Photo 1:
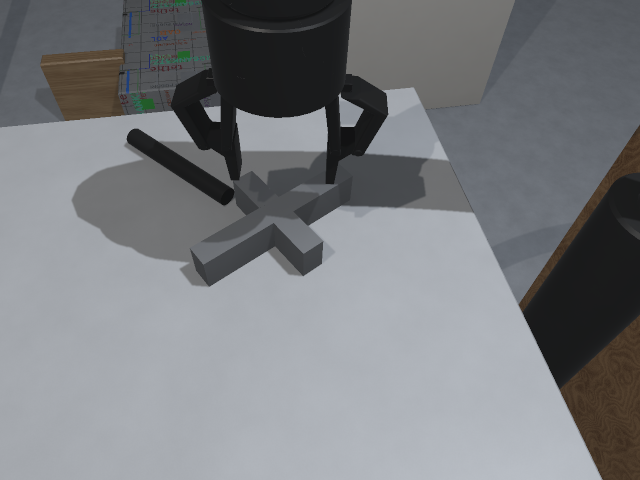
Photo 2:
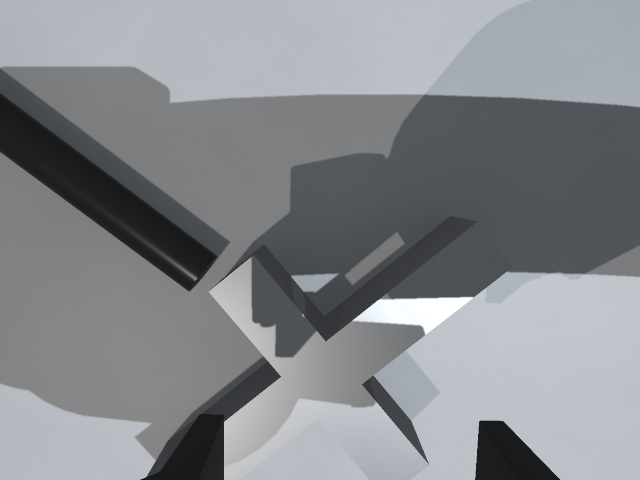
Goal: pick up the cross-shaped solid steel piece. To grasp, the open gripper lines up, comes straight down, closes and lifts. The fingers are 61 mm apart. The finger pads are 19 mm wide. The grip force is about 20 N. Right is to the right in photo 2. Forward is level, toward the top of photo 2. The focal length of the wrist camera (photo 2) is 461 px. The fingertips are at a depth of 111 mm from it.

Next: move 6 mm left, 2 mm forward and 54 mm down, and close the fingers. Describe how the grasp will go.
It's held firmly, and lifts cleanly.

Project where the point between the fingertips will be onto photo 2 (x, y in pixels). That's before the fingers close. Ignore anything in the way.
(323, 363)

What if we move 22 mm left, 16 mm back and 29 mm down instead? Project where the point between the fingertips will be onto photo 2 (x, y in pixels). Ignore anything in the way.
(272, 451)

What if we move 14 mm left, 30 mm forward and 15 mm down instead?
(295, 316)

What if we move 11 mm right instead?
(394, 455)

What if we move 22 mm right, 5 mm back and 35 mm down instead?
(410, 406)

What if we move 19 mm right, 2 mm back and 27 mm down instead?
(407, 409)

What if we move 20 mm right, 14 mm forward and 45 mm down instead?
(399, 338)

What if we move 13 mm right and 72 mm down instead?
(369, 350)
